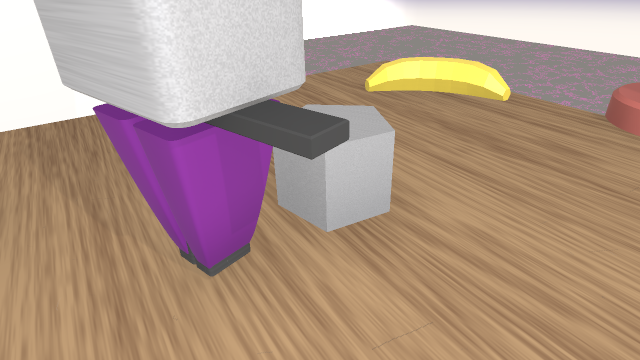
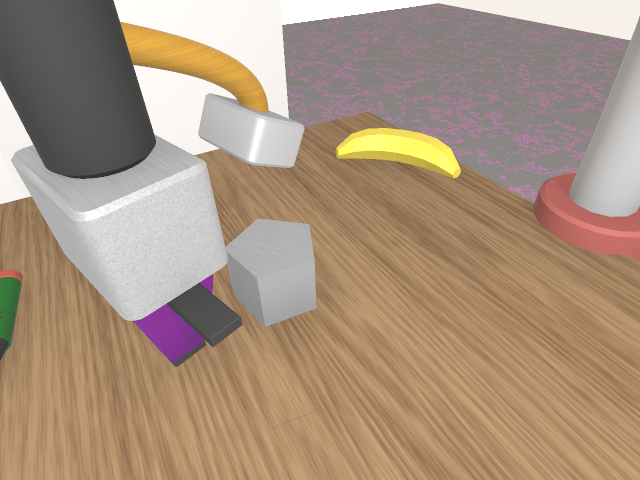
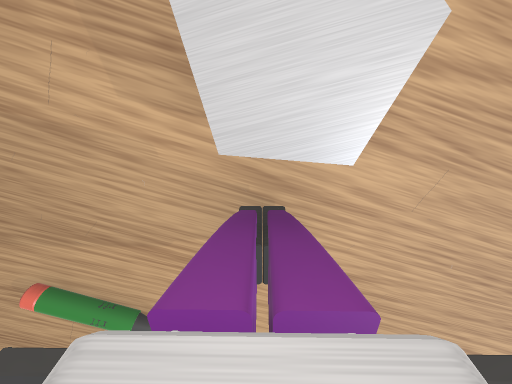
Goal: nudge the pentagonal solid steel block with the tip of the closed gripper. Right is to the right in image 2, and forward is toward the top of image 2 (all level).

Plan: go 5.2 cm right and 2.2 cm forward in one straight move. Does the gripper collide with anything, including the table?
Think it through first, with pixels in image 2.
Path of the gripper's tip: (181, 345) to (272, 315)
Height above the table: 0.4 cm to 0.4 cm
After 3.0 cm, a finger hits the pentagonal solid steel block at (257, 278).
Answer: Yes
